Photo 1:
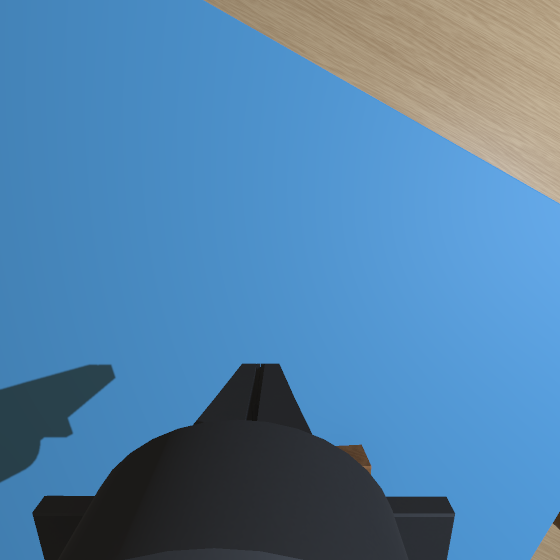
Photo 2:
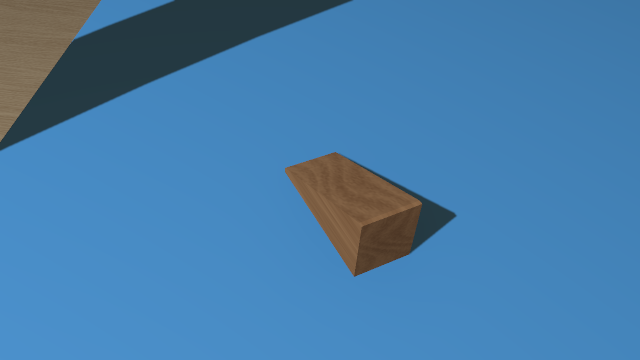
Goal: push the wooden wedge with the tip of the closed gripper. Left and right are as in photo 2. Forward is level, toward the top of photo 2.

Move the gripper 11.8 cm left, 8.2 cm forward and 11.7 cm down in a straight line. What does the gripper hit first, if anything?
The wooden wedge
